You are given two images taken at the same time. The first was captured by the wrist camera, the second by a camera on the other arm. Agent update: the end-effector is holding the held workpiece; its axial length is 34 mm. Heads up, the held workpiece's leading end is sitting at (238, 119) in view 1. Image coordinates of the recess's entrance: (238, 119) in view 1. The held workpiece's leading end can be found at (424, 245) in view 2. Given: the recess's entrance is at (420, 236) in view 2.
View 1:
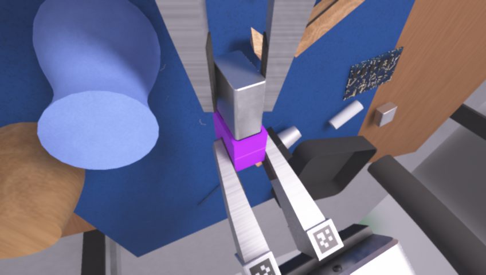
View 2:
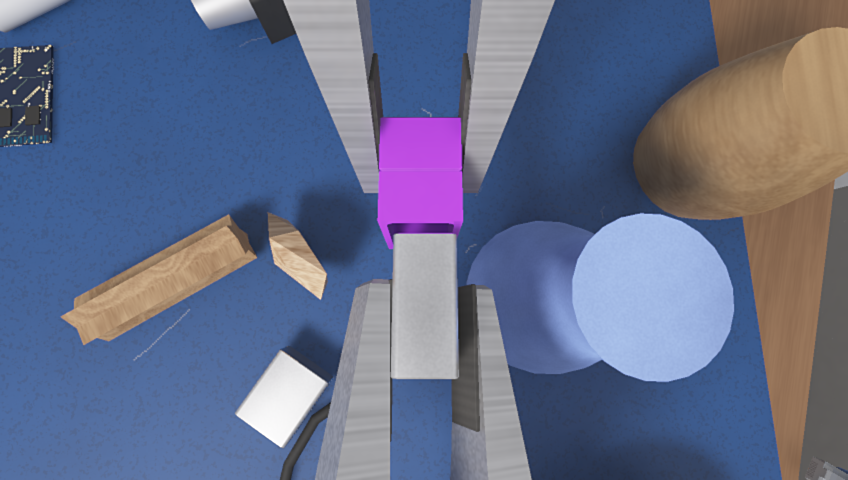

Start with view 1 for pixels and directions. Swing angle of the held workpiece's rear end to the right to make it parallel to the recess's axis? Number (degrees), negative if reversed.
0
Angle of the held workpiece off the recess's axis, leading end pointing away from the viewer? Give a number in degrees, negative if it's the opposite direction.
0
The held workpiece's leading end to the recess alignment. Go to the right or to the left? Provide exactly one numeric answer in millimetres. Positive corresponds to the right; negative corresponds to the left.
0.2
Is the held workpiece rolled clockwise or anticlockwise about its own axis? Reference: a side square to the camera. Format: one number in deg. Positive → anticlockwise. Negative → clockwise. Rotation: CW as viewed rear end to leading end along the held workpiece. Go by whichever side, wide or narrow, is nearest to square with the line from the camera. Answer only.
25
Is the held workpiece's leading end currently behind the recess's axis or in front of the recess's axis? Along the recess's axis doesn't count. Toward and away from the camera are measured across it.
In front
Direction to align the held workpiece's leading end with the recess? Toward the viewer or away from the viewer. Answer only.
Away
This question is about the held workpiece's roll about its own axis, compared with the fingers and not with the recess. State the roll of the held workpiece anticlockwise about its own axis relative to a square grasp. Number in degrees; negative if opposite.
25
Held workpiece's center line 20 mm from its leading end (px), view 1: (237, 92)
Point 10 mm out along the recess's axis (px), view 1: (238, 107)
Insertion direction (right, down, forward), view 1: [0.00, 0.62, 0.78]
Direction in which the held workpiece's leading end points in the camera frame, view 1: [-0.01, 0.62, 0.78]
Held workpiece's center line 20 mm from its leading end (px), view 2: (424, 317)
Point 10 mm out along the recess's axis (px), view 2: (420, 271)
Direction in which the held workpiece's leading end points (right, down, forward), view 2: [0.00, -0.97, 0.23]
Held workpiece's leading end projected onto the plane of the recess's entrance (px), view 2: (424, 235)
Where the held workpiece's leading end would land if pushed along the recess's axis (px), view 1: (238, 122)
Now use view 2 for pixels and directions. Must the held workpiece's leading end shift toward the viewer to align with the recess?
No
